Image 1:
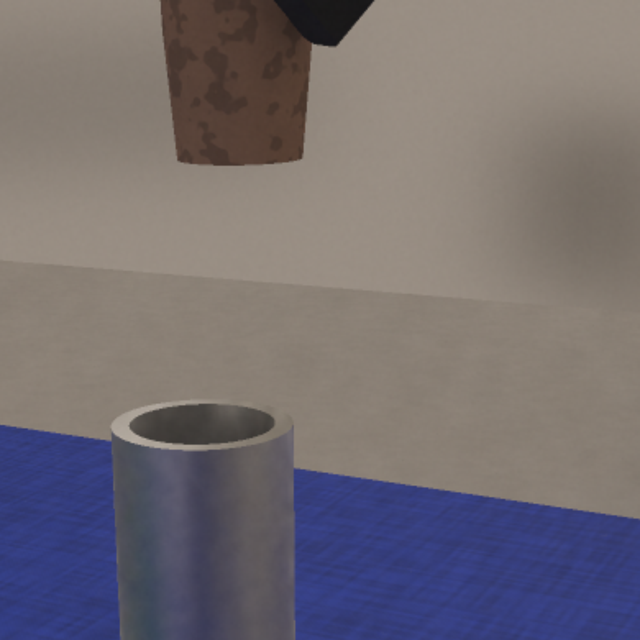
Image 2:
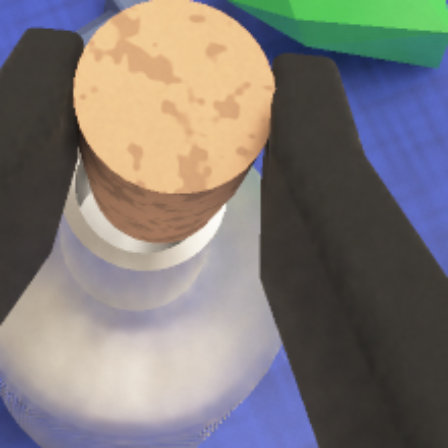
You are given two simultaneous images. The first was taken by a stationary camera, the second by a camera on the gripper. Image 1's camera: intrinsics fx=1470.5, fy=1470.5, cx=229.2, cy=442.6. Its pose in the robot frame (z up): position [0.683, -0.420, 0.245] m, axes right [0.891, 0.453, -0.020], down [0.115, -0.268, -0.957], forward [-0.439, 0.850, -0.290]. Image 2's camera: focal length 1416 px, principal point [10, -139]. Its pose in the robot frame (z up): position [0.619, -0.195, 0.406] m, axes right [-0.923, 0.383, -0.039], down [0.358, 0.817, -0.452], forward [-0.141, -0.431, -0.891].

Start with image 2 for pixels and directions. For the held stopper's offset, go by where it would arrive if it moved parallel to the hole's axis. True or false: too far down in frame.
True
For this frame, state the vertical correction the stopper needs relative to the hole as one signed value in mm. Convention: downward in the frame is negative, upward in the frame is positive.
+8.0 mm
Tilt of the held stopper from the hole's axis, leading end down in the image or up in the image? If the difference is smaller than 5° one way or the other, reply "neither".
neither
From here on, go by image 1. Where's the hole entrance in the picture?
[202, 423]
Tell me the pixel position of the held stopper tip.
[239, 158]
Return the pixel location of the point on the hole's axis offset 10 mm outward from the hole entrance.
[200, 355]
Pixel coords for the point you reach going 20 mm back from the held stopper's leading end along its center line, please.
[237, 9]
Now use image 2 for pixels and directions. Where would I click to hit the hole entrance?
[142, 184]
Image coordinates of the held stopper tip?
[157, 175]
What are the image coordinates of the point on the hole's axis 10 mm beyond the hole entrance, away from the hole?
[145, 168]
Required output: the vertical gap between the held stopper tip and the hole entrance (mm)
36.9 mm
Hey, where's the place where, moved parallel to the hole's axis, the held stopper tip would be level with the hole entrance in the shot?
[144, 236]
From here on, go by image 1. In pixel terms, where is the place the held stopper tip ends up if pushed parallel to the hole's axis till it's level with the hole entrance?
[244, 412]
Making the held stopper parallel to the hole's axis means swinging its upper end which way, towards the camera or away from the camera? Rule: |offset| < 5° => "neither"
neither
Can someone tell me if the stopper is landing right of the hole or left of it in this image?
It's landing right of it.
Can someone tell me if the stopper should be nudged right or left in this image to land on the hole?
It should be nudged left.
